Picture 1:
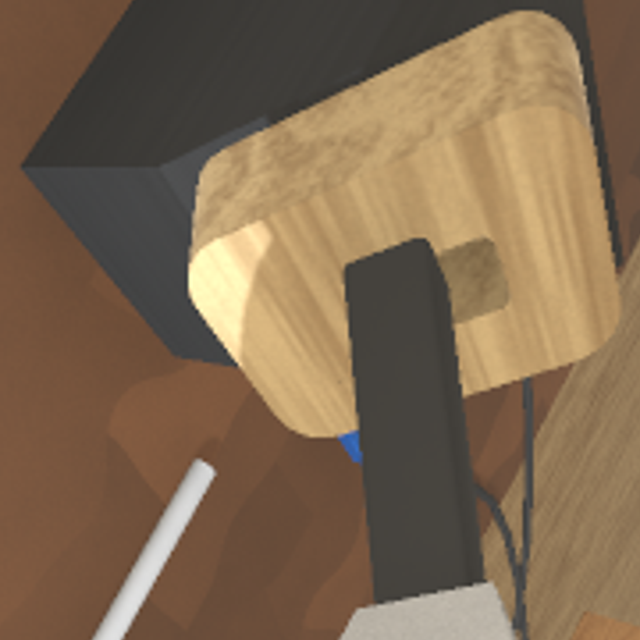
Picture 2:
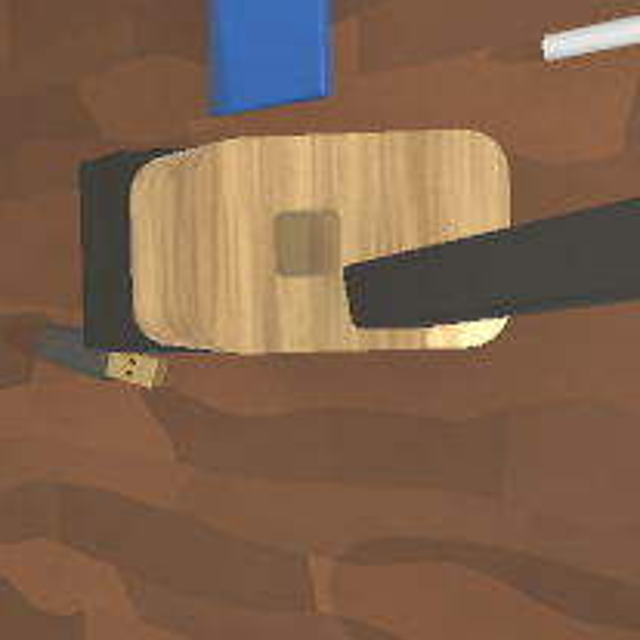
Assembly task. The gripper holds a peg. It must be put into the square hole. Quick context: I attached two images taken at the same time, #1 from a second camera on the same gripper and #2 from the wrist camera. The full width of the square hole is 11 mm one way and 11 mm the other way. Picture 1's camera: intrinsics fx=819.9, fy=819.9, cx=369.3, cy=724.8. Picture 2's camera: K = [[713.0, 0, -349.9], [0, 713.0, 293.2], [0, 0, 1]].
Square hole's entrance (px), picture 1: (460, 287)
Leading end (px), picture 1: (397, 281)
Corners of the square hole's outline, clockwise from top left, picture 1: (404, 267), (490, 234), (513, 306), (433, 334)
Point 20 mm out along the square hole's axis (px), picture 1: (469, 409)
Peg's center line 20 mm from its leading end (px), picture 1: (414, 433)
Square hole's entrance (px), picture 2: (309, 243)
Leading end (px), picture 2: (381, 296)
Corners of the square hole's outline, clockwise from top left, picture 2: (274, 211), (342, 209), (343, 275), (276, 277)
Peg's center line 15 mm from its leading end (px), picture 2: (487, 277)
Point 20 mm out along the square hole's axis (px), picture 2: (438, 235)
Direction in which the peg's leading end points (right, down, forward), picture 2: [0.04, 0.18, 0.98]
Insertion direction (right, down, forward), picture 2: [0.03, -0.01, 1.00]
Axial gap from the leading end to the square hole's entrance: 6.3 mm
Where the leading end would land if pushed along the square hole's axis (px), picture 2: (343, 296)
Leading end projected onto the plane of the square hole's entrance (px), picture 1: (396, 243)
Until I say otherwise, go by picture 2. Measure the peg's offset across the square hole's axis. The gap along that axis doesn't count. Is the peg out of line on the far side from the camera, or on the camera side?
On the far side from the camera, 5.4 mm.
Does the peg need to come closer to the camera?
Yes.
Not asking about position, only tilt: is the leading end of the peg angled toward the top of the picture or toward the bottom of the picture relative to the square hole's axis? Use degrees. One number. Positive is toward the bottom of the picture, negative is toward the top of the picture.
11
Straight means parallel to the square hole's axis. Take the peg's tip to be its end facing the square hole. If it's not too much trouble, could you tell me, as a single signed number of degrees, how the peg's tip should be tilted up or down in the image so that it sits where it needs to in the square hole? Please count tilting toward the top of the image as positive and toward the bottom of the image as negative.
+11°
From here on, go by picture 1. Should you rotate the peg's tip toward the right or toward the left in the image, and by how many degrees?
Toward the right, 3°
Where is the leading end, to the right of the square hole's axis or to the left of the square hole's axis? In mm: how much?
7.6 mm left
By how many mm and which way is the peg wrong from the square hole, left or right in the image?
7.6 mm left
